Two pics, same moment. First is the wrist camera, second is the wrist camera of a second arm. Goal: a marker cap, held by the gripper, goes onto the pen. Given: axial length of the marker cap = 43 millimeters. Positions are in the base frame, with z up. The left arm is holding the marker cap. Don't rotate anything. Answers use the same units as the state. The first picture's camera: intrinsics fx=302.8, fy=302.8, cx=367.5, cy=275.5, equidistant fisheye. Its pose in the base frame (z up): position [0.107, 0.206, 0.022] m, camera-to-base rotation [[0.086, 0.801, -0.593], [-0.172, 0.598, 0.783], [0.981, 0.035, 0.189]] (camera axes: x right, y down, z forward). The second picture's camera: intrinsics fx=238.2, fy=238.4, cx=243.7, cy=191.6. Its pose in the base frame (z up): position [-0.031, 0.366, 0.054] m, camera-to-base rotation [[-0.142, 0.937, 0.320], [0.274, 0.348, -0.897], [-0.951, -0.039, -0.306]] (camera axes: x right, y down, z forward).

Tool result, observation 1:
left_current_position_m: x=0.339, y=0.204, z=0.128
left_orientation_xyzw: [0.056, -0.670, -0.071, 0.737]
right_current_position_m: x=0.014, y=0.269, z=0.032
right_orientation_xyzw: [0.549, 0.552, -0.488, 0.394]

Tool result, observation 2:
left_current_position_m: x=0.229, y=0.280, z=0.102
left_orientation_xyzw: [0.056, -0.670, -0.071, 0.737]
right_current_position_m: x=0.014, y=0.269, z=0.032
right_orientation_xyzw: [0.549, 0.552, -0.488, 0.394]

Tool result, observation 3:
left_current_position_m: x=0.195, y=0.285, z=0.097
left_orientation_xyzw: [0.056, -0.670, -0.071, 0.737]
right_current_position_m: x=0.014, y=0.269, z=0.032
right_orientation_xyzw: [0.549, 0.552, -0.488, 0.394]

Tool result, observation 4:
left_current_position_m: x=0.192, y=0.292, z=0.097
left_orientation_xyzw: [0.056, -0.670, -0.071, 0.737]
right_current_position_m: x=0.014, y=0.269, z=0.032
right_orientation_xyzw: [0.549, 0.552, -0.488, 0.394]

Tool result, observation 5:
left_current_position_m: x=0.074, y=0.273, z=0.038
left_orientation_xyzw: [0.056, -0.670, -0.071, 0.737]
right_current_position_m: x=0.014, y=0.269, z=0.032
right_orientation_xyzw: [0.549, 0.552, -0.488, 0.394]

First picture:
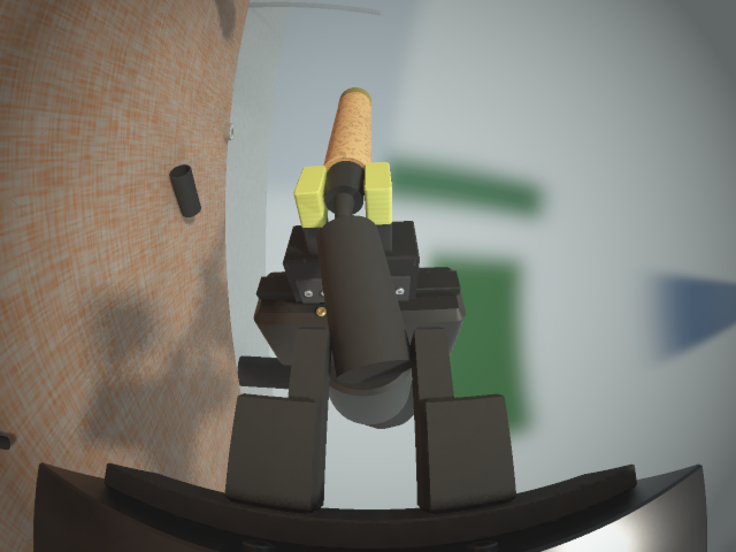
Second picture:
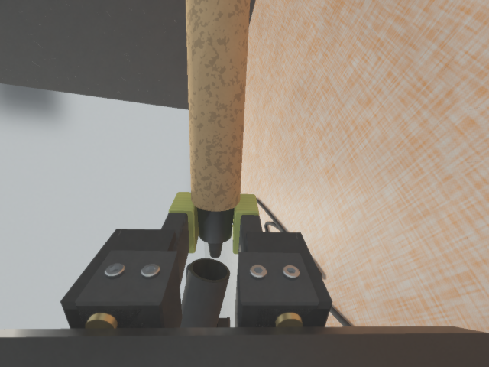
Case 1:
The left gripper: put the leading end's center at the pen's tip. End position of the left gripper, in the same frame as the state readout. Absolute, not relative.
x=0.065, y=0.275, z=0.037

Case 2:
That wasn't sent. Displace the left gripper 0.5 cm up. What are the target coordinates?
x=0.074, y=0.273, z=0.043
